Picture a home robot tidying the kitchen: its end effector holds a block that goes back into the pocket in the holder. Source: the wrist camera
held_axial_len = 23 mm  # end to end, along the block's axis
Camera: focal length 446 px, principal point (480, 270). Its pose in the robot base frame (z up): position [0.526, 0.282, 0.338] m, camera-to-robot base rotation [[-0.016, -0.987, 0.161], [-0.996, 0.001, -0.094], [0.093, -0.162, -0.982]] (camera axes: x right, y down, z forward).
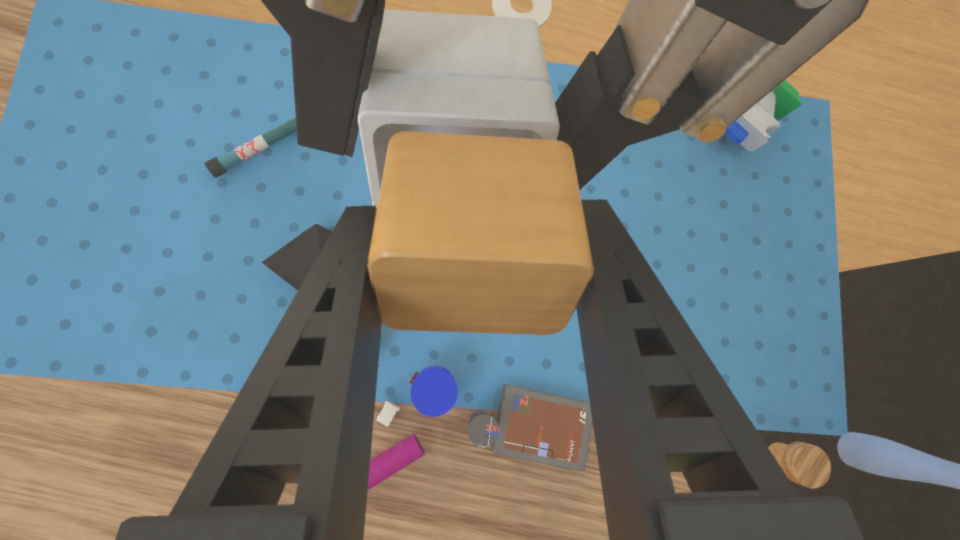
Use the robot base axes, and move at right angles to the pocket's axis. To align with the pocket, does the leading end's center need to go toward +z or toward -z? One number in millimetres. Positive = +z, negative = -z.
-3.7

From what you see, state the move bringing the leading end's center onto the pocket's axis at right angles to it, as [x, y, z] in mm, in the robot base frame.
[-1.7, 3.2, -3.7]

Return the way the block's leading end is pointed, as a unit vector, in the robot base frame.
[0.90, -0.05, -0.43]

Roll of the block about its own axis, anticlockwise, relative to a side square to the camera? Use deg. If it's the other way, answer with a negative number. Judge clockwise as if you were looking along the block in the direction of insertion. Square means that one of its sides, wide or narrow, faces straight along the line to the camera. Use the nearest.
-4

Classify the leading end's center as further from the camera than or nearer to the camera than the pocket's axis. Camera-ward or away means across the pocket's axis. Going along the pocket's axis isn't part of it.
nearer

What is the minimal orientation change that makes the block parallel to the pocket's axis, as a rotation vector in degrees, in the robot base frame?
[1, 1, 1]

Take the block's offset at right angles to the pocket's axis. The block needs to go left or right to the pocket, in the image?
Left

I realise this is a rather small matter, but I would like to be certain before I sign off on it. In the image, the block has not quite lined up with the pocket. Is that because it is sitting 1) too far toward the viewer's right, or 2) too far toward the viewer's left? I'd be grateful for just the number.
1

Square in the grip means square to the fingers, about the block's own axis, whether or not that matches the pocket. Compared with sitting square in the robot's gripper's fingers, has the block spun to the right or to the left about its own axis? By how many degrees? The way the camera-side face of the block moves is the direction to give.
5° right

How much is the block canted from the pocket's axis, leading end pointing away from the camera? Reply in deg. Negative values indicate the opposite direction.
-1

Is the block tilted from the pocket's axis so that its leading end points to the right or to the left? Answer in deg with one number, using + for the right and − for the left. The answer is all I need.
+2

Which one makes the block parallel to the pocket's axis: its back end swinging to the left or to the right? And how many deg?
2° right
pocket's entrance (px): (458, 174)
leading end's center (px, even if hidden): (478, 182)
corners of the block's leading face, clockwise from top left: (389, 130), (573, 141), (548, 224), (399, 216)
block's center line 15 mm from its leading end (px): (478, 253)
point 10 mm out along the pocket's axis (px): (458, 214)
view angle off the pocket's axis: 42°
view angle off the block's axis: 44°
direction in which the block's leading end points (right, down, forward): [0.00, -0.82, 0.57]
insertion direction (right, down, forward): [-0.03, -0.81, 0.58]
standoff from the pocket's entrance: 6.5 mm
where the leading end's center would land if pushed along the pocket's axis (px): (477, 157)
